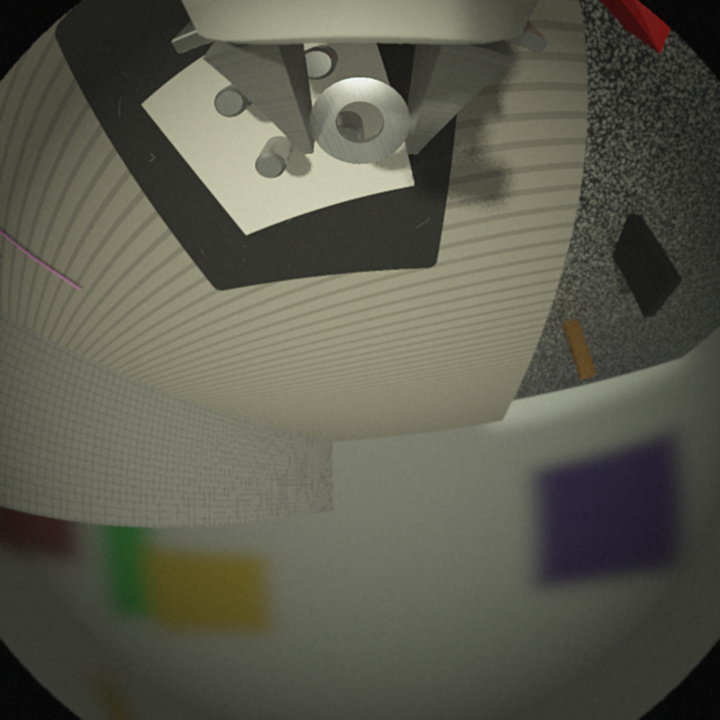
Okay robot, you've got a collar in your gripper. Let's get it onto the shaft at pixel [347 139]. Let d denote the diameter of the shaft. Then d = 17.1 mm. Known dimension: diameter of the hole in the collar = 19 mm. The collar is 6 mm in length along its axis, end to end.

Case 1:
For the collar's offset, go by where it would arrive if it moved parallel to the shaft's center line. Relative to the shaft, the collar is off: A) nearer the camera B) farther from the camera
A
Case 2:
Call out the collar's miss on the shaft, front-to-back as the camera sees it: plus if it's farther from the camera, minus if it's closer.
-17 mm
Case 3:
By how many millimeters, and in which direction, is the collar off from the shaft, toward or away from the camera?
17 mm toward the camera
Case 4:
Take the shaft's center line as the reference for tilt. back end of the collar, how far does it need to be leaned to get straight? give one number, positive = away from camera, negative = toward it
+5°
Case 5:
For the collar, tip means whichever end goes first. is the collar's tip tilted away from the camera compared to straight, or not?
yes
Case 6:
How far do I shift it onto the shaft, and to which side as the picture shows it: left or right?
6 mm to the left
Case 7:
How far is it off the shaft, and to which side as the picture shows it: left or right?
6 mm to the right
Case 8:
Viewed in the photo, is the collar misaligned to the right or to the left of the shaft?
Right
